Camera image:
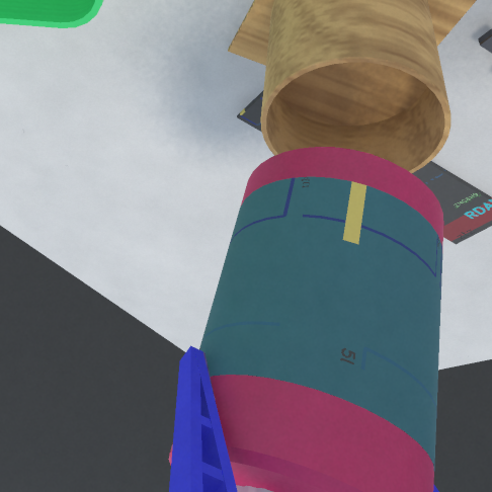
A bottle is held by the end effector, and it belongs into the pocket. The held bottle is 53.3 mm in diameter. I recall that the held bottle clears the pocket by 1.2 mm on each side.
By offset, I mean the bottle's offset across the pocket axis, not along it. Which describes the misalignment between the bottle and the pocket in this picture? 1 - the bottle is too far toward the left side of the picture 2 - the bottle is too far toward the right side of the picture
1
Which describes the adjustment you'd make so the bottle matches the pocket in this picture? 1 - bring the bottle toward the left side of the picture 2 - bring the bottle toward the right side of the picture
2
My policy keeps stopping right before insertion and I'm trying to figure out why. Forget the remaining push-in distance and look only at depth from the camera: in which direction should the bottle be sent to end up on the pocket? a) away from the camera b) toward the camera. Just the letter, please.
a
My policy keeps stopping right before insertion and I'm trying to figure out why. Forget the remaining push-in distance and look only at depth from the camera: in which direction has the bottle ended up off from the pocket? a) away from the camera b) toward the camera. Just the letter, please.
b
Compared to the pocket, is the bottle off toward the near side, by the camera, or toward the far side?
Toward the near side, 7 mm.
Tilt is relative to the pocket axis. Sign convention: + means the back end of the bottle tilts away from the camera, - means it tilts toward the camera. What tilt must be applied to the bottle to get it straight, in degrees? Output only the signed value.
-2
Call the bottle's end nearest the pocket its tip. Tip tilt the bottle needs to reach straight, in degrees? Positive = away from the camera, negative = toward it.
+2°
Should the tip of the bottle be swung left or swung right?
It should be swung left.
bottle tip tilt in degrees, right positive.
8
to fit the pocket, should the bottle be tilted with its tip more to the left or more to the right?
left
